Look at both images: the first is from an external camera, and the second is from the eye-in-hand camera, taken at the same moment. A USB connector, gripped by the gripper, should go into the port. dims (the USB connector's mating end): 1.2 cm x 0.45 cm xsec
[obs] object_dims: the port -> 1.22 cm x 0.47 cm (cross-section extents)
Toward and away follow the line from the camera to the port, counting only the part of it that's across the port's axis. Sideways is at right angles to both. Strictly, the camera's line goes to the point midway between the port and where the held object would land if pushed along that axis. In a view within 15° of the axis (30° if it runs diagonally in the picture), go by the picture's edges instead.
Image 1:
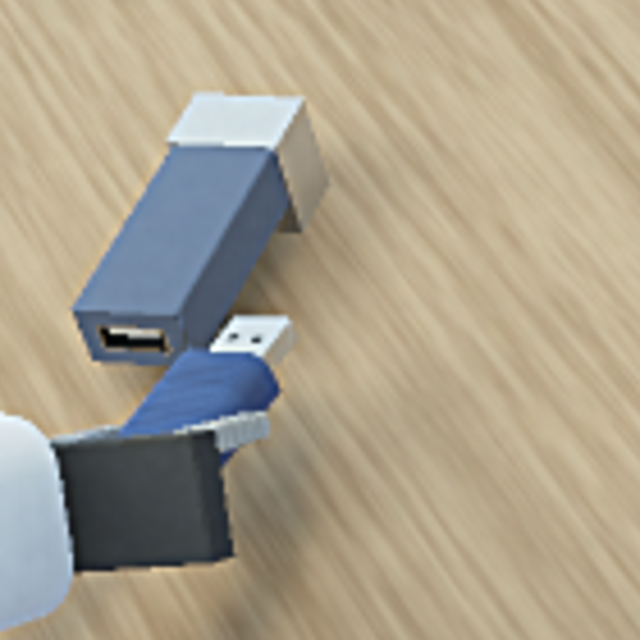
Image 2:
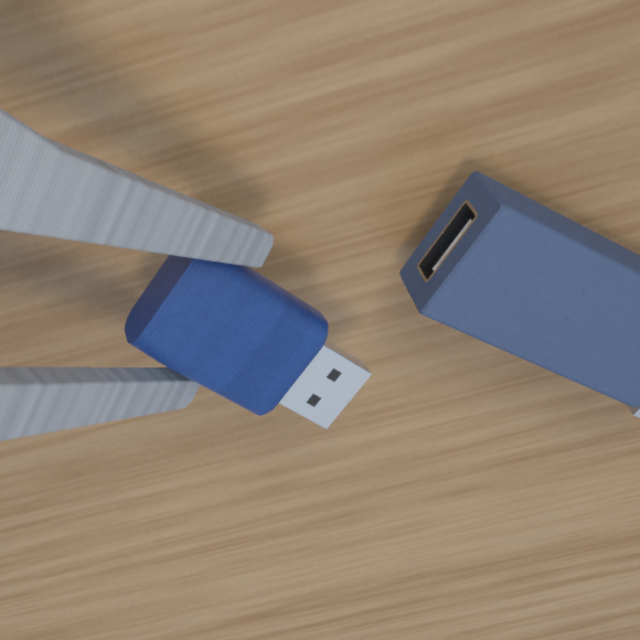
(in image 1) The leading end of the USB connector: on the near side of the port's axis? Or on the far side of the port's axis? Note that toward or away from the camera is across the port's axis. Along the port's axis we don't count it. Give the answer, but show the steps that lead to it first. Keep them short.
Image 1: tip at (267, 327), port at (133, 339)
Image 2: tip at (345, 395), port at (446, 241)
Let g be the gap along the axis, d the offset away from image 1's camera, and s the offset to the right in image 1
s ≈ 18.7 mm
In image 1 it looks -13.0 mm out along the axis: 0.77 g + 0.64 d - 0.01 s = -13.0
In image 2 it looks 29.1 mm across the axis (down is positive): -0.8 d + 0.6 s = 29.1
Solving: g = 1.9 mm, d = -22.4 mm
=> Near side

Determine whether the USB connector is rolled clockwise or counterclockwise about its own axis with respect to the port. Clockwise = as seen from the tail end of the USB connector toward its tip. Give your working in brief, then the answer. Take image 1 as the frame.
Across its tip, its midline runs from (262, 317) to (272, 337)
Matched to the port, that would run from (264, 317) to (270, 337)
So it's rolled about 10° counterclockwise
=> Counterclockwise

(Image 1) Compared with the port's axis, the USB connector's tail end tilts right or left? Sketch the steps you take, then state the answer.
Tip at (267, 327)
20 mm back along its center line: (207, 403)
If it were straight, that would be at (224, 406)
The difference has a component of 16.0 px left
At about 6.13 px/mm, that's 16.0 / 6.13 = 2.6 mm
Its tail end leans asin(2.6 / 20) = 7° that way, so its tip points right
=> Left

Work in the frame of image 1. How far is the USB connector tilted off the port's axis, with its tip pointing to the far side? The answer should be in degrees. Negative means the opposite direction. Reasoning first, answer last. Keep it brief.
If it were straight, the USB connector would be seen about 49° from end-on
It's seen about 54° from end-on
Its tail end leans 54 - 49 = 5° to the far side, so its tip points to the near side
=> -5
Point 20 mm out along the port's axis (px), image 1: (87, 416)
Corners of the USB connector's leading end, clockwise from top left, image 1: (234, 316), (290, 317), (300, 338), (245, 336)
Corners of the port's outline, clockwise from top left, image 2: (465, 202), (476, 216), (427, 280), (418, 265)
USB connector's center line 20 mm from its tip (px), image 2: (250, 341)
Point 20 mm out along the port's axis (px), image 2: (339, 190)
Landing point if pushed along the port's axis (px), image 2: (355, 399)
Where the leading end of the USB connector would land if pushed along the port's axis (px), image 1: (271, 319)
